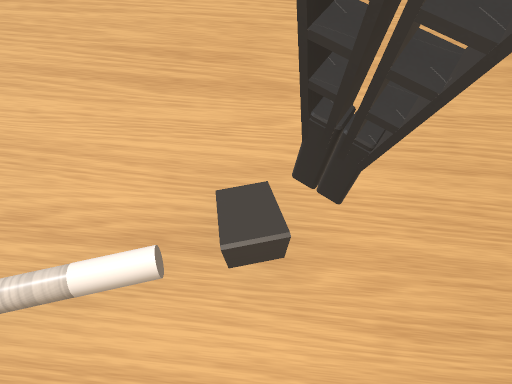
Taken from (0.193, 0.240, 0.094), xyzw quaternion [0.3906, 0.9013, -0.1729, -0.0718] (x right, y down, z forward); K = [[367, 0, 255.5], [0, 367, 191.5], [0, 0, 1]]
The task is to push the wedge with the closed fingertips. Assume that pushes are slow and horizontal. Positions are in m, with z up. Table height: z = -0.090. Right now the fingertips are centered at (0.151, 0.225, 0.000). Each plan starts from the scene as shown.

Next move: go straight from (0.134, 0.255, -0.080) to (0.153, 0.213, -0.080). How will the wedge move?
It slides along with almost no turn.

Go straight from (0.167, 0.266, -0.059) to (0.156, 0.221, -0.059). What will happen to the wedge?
It slides, and turns counterclockwise by about 15° (seen from above).

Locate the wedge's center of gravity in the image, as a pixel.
(250, 227)
